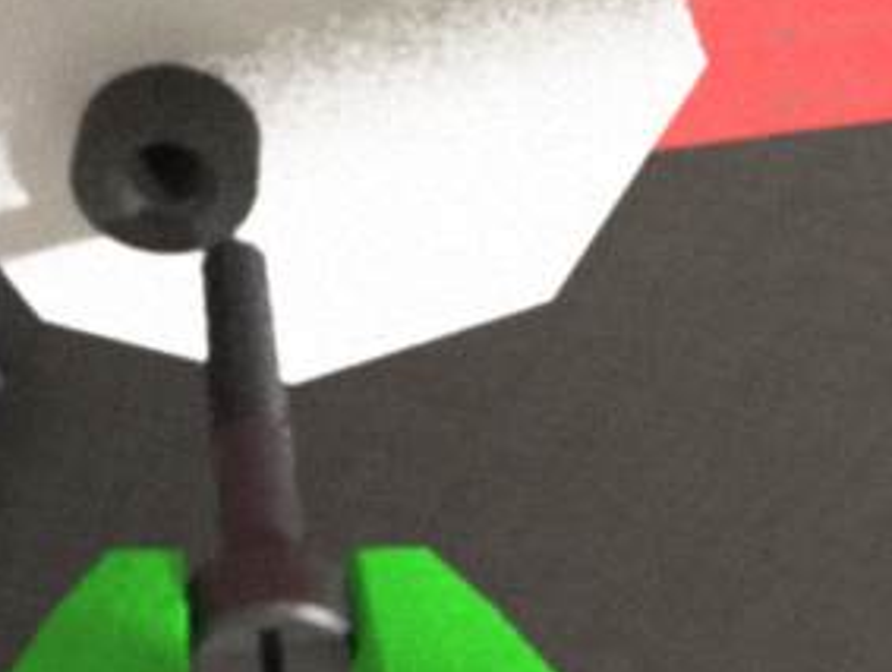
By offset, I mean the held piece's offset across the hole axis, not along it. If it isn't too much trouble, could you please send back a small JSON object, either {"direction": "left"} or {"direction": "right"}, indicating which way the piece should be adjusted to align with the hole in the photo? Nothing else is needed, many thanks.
{"direction": "left"}

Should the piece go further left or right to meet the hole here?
left

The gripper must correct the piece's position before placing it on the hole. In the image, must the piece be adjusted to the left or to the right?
To the left

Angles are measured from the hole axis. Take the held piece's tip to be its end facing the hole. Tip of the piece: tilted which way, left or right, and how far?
7° to the left

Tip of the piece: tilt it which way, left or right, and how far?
7° to the right

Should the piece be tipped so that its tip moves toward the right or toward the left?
Its tip should move toward the right.

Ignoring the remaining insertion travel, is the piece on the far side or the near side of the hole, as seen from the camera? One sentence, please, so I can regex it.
It is on the far side.

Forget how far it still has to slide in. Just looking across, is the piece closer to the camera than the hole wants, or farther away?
farther away
